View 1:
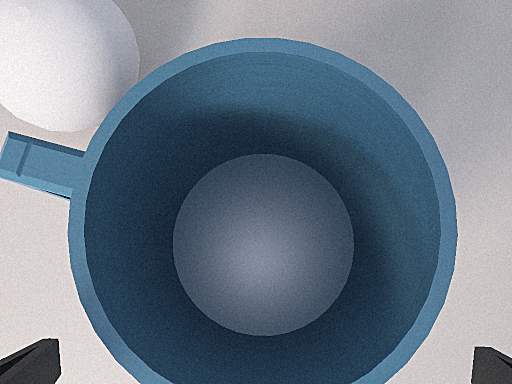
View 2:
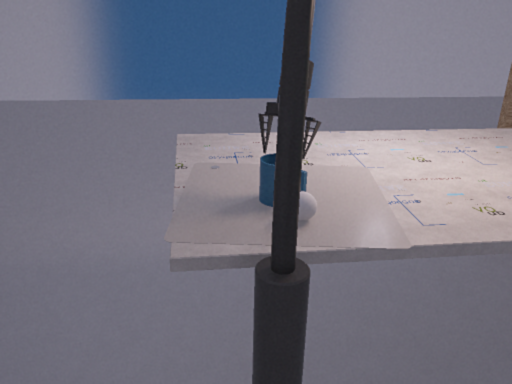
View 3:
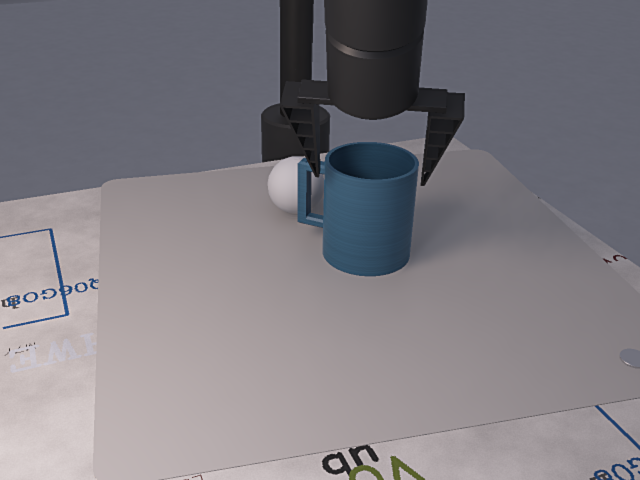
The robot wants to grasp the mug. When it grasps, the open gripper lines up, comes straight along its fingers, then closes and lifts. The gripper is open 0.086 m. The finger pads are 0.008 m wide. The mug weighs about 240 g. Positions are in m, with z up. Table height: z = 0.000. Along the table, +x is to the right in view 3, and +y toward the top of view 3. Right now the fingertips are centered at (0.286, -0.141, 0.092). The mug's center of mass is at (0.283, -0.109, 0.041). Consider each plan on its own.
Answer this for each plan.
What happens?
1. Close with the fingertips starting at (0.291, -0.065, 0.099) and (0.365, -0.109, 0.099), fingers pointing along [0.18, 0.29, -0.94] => The fingers miss it, and close on air.
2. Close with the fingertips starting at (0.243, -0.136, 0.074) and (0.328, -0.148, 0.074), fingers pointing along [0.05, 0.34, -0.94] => It slips out as the fingers close.
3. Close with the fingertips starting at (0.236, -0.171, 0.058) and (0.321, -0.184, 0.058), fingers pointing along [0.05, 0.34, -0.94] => The fingers miss it, and close on air.
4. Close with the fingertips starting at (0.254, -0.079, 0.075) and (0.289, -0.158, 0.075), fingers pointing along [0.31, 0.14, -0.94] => It's held firmly, and lifts cleanly.
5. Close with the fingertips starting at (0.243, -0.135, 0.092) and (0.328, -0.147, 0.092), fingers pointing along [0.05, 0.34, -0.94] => It slips out as the fingers close.
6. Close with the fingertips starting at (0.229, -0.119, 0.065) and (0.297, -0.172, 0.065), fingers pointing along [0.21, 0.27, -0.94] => A finger catches its edge, and pushes it aside.
